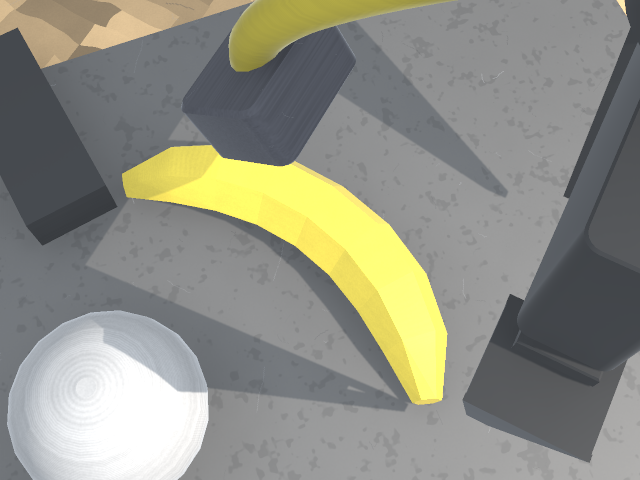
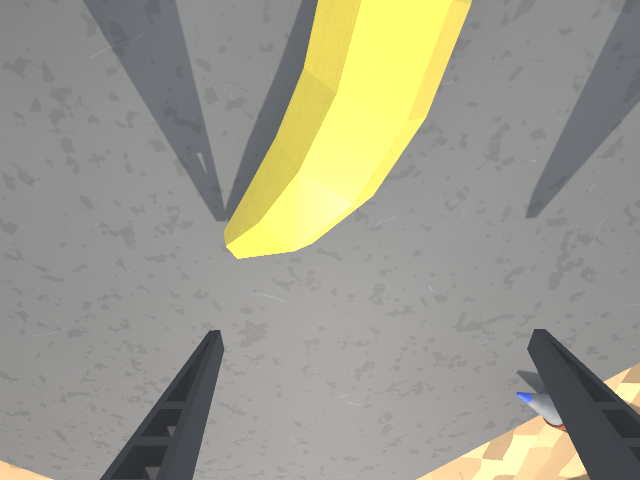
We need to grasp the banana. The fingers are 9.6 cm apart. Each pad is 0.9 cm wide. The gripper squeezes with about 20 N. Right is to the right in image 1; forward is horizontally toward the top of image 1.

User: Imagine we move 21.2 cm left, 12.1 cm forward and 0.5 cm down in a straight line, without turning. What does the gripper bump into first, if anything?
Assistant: Nothing
